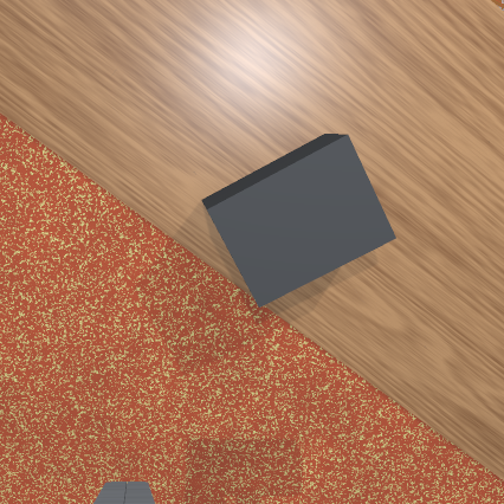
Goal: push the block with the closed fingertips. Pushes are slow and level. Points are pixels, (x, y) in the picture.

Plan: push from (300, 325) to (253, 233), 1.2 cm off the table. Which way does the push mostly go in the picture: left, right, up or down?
up

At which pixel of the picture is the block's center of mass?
(292, 217)

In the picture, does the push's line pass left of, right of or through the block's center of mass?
Left of it

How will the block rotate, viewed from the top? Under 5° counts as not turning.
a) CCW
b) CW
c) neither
b
